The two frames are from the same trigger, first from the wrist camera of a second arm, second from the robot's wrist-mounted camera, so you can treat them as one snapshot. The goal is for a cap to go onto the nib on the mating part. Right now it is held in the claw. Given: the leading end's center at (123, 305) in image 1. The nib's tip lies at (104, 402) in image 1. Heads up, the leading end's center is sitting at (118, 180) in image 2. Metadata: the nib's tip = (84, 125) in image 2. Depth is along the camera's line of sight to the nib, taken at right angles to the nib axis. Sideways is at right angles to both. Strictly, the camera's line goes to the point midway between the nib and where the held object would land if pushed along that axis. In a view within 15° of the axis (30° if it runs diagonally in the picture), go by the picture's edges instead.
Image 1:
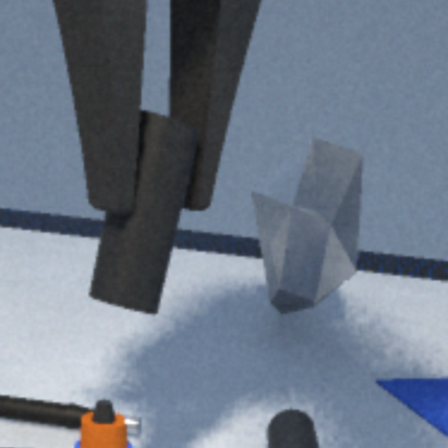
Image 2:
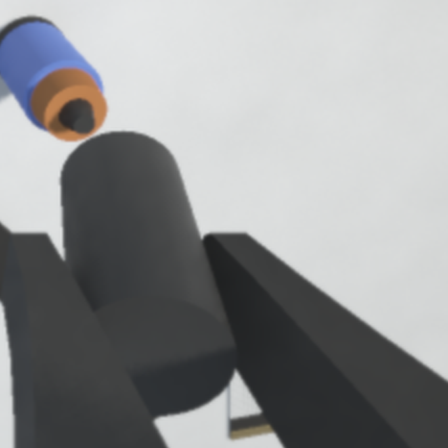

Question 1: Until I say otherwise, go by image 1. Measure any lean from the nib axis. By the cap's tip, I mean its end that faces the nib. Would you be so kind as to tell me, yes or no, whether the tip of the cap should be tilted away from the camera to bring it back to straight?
Yes
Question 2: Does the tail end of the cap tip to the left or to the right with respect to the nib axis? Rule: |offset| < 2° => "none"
Right
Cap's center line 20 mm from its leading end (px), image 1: (140, 226)
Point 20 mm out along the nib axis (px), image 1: (104, 331)
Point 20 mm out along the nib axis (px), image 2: (121, 174)
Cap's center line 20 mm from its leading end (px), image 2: (130, 246)
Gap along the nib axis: 27 mm
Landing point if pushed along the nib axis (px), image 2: (67, 111)
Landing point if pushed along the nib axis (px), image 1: (121, 402)
